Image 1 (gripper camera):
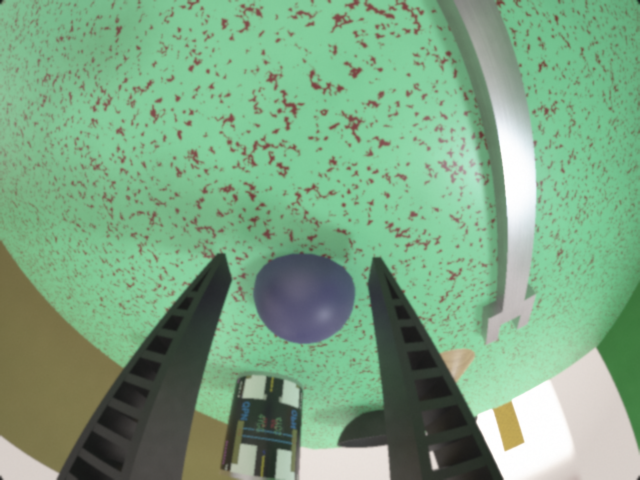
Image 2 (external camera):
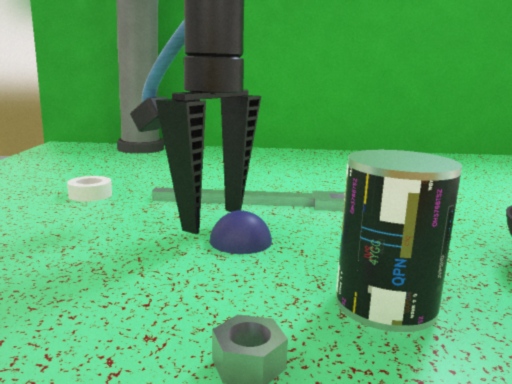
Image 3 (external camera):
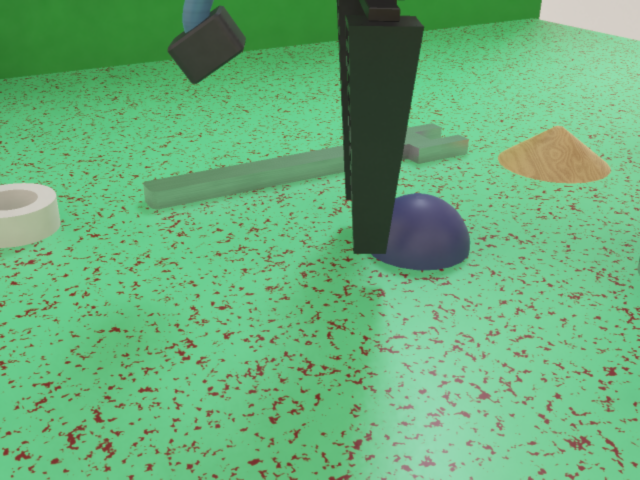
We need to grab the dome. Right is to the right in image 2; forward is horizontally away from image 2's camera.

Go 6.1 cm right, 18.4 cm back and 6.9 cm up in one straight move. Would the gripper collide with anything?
Yes.
